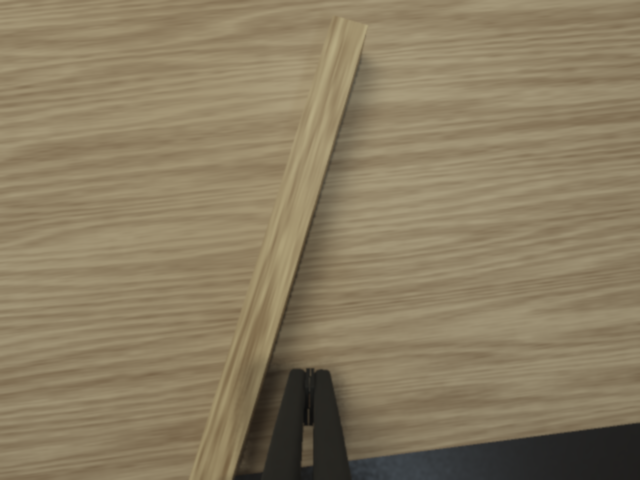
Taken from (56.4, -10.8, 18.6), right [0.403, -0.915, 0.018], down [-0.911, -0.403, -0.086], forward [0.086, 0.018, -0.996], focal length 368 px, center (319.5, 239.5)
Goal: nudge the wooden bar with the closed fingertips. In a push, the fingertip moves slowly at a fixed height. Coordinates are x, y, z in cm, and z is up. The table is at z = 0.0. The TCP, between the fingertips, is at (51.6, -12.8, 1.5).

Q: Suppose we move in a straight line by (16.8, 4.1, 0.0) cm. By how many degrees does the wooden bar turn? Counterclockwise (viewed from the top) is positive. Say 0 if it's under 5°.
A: 0
